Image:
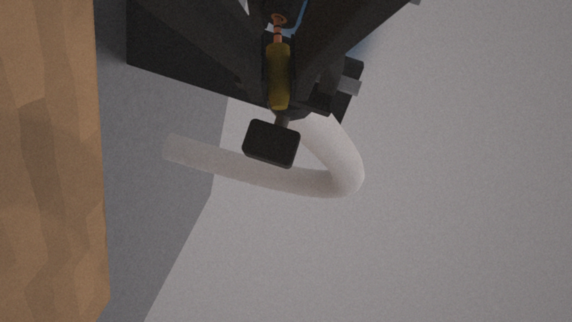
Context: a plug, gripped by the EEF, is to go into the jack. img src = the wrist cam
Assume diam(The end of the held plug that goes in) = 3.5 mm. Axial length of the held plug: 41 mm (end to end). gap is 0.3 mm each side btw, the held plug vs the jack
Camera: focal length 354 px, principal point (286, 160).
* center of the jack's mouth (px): (278, 18)
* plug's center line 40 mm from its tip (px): (279, 104)
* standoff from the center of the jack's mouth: 0.5 mm
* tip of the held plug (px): (277, 18)
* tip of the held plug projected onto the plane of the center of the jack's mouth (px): (277, 16)
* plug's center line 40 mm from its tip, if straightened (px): (247, 100)

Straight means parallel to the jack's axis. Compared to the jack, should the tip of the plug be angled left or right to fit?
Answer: Right.

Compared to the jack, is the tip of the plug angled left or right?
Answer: Left.

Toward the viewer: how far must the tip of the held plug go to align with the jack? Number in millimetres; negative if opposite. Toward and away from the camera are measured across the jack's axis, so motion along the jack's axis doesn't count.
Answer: -0.8
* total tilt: 20°
